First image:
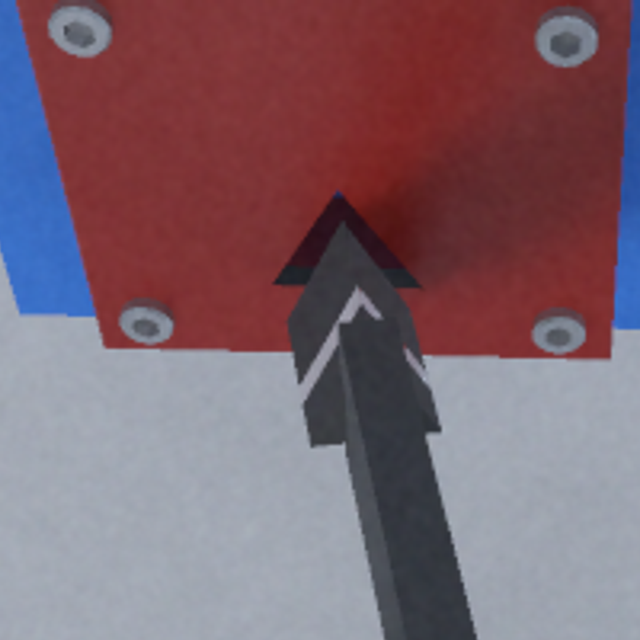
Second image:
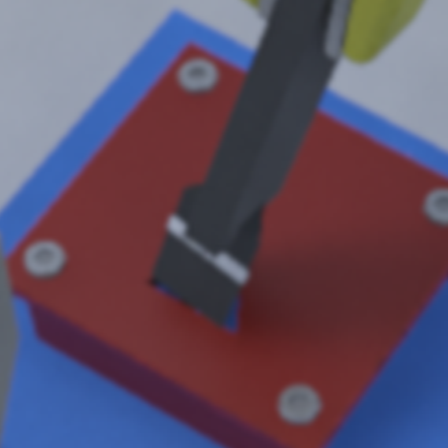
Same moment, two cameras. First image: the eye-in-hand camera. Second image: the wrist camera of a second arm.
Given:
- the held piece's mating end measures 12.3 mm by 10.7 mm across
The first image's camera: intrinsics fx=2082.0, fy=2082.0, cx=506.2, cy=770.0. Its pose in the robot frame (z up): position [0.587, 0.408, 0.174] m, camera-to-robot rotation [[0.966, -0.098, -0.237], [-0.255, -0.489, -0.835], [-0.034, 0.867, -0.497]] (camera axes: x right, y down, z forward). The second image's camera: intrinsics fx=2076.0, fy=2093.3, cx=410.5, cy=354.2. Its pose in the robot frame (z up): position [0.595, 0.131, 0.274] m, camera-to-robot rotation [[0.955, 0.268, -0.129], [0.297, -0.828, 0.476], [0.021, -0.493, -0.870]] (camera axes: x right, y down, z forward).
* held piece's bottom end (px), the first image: [345, 281]
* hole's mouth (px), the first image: [344, 255]
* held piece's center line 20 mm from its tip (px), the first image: [374, 405]
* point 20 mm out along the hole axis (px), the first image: [328, 415]
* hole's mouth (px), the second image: [207, 284]
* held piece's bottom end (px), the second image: [200, 287]
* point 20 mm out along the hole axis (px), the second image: [198, 202]
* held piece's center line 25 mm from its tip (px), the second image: [246, 178]
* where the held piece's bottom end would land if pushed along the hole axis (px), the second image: [201, 294]
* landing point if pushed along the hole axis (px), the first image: [347, 268]
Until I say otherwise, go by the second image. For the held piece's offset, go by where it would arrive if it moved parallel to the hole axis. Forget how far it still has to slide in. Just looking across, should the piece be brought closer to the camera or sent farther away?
farther away
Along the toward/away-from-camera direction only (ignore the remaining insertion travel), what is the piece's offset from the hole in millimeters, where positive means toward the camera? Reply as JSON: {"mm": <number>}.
{"mm": 1.5}
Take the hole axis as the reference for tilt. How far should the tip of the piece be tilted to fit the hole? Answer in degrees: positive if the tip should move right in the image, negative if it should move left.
+18°
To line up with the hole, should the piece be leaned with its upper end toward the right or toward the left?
Its upper end should be leaned toward the left.
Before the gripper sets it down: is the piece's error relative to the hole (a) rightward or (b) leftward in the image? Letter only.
b
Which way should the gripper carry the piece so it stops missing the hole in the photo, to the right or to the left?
It should carry it to the right.
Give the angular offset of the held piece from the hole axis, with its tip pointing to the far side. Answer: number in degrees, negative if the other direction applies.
-1
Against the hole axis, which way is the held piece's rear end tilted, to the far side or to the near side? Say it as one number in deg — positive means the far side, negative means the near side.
1
